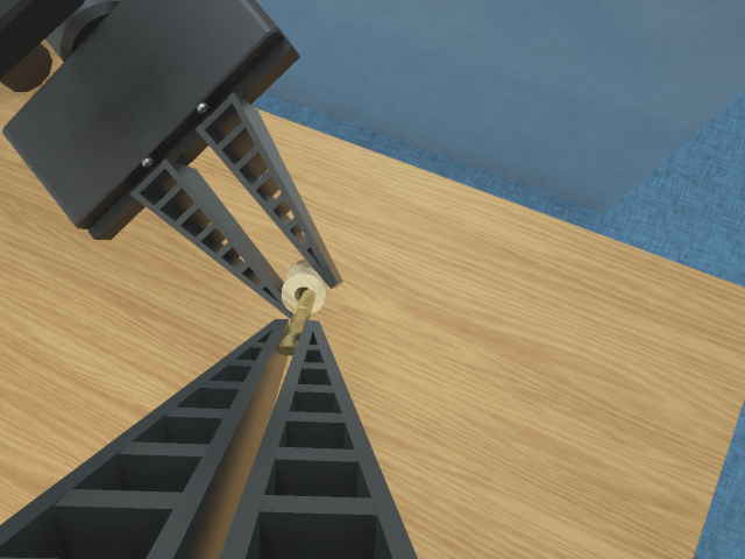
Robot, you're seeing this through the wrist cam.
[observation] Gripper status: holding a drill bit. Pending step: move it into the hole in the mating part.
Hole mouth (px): [303, 295]
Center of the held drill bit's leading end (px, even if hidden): [309, 296]
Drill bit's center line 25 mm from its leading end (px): [304, 309]
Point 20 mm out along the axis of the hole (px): [299, 313]
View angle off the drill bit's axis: 11.4°
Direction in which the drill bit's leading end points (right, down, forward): [-0.06, -0.15, 0.99]
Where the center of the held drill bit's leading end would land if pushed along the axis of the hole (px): [310, 291]
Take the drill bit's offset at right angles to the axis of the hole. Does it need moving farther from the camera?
Yes.
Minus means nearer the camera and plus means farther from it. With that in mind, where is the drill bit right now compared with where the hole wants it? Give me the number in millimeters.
-2.3 mm
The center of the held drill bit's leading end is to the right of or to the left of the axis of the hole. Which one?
Right
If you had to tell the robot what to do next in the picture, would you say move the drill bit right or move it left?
I'd say move it left.
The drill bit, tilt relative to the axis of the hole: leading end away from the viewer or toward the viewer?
Away
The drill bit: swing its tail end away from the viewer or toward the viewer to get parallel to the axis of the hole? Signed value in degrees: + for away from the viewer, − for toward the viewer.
8.9
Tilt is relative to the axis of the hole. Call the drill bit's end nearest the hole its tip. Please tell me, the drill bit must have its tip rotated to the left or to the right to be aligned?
To the left.
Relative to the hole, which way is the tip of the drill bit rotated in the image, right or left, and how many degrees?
Right, 2.2 degrees
